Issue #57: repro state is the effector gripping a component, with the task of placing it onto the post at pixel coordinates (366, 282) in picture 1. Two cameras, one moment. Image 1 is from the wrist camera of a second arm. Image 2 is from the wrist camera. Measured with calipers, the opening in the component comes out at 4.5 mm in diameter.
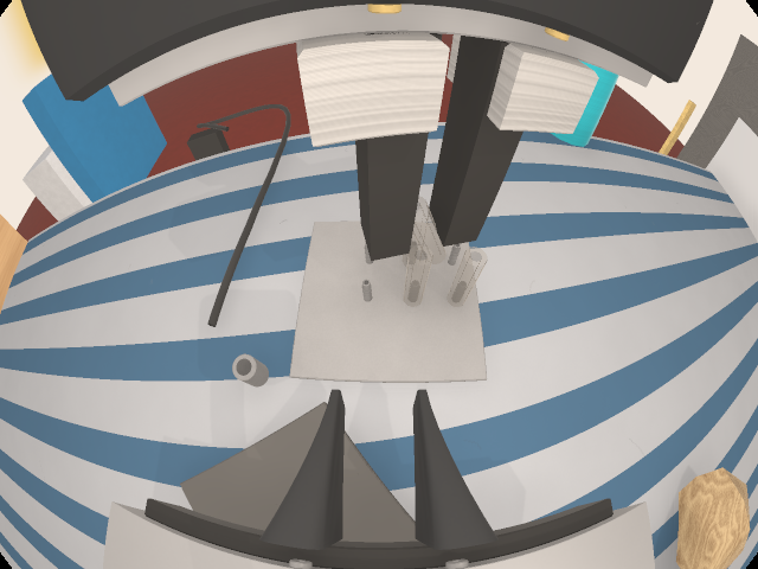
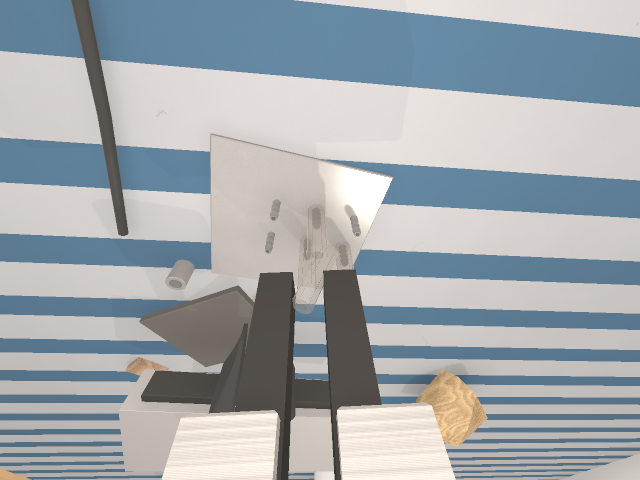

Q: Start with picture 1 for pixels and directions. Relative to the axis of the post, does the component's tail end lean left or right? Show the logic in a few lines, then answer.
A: Leading end at (435, 255)
30 mm back along its center line: (417, 214)
If it were straight, that would be at (448, 205)
The difference has a component of 30.3 px left
At about 2.93 px/mm, that's 30.3 / 2.93 = 10.3 mm
Its tail end leans asin(10.3 / 30) = 20° that way, so its leading end points right
=> left

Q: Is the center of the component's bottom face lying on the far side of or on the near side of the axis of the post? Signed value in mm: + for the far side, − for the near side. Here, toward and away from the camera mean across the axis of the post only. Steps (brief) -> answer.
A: Picture 1: leading end at (435, 255), post at (366, 282)
Picture 2: leading end at (329, 251), post at (267, 251)
Let g be the gap along the axis, d the offset away from picture 1's camera, and s the offset to the right in picture 1
s ≈ 28.0 mm
In picture 1 it looks 8.4 mm out along the axis: 0.5 g + 0.84 d - 0.2 s = 8.4
In picture 2 it looks -5.5 mm out along the axis: 0.67 g - 0.74 d + 0.06 s = -5.5
Solving: g = 4.6 mm, d = 13.9 mm
=> 13.9

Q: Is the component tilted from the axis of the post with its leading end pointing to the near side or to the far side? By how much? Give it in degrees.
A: far side, 8 degrees
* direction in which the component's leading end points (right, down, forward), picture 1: [0.37, 0.37, 0.85]
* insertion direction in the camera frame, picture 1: [0.01, 0.49, 0.87]
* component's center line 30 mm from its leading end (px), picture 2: (305, 297)
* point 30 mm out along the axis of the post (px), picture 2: (258, 298)
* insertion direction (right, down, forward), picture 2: [-0.02, -0.62, 0.78]
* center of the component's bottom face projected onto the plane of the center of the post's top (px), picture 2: (329, 245)
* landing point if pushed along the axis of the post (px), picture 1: (434, 261)

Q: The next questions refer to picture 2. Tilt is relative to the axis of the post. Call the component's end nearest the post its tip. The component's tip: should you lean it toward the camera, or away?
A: away

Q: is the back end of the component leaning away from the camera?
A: yes

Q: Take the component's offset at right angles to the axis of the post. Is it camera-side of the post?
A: Yes.
